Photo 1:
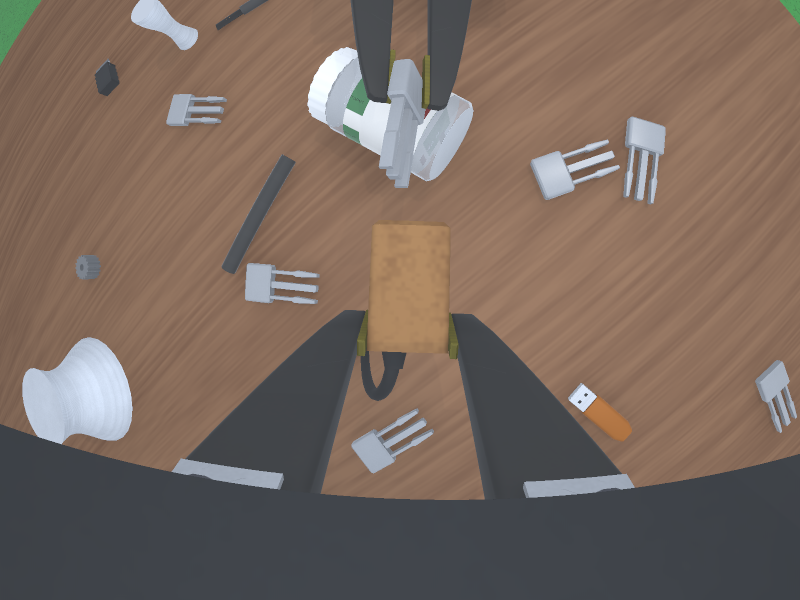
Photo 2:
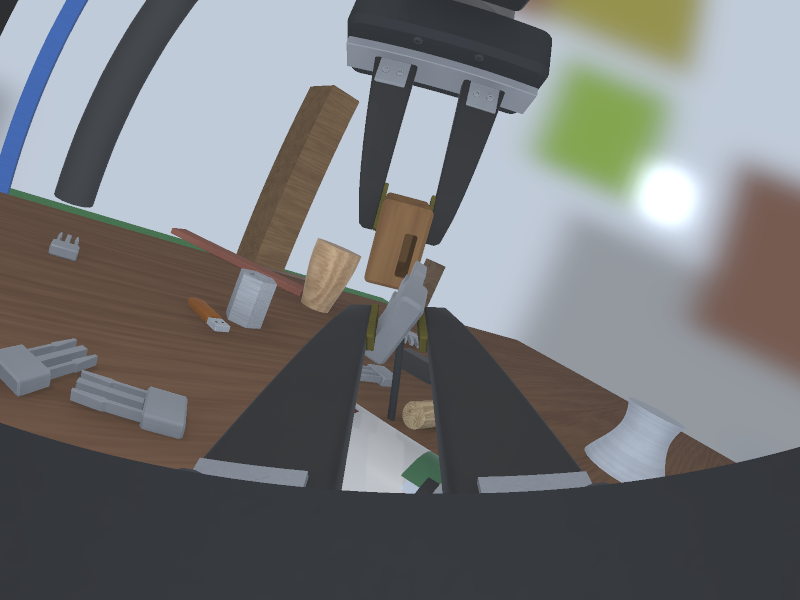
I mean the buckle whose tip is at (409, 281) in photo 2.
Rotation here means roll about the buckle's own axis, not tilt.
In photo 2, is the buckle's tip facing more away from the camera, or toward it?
away

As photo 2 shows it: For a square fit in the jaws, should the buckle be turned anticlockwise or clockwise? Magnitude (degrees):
anticlockwise, 31.8 degrees

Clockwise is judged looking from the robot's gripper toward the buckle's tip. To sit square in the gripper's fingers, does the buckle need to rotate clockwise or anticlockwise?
anticlockwise
